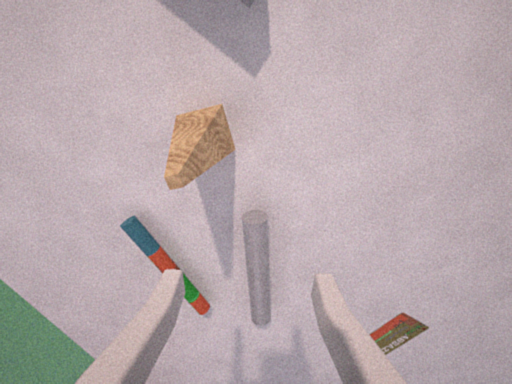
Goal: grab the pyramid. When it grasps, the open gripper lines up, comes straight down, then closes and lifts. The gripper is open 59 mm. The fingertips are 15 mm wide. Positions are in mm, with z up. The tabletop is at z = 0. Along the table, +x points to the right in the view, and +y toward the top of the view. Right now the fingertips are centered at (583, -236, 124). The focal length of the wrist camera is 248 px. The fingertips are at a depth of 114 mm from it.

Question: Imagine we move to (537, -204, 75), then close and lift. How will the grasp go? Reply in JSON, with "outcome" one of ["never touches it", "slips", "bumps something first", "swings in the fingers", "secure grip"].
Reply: {"outcome": "secure grip"}

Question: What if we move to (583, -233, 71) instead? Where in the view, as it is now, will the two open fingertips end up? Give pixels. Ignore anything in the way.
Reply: (204, 214) and (296, 216)

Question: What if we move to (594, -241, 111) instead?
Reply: (212, 270) and (327, 273)
